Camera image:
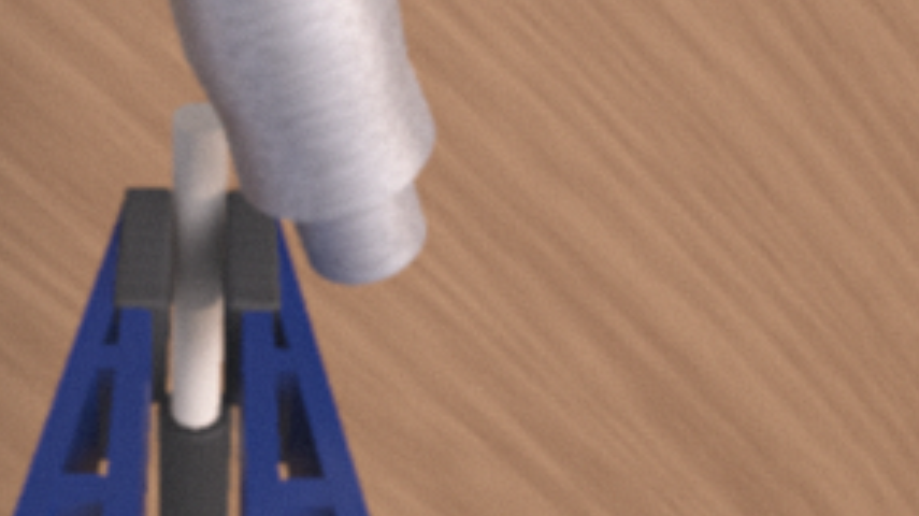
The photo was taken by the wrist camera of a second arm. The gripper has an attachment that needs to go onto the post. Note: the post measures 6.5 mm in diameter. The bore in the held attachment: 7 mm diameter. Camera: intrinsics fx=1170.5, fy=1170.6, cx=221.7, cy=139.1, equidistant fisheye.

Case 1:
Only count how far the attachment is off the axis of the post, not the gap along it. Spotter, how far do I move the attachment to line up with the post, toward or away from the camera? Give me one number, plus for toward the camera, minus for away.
-23.2 mm

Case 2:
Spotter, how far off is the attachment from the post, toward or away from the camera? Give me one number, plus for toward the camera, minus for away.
+23.2 mm

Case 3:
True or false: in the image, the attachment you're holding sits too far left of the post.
False

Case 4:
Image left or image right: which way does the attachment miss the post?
Image right

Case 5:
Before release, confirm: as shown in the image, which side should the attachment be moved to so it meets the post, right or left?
Left

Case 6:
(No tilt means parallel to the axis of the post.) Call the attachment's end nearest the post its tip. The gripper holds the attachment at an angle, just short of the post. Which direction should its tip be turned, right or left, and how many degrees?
Left, 20 degrees

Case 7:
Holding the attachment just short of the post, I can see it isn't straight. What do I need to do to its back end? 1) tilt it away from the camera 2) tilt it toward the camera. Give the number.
1

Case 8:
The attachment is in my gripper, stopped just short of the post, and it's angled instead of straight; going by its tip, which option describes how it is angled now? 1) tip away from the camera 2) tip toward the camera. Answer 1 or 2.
1

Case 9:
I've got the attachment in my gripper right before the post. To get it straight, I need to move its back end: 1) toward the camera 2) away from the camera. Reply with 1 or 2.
2
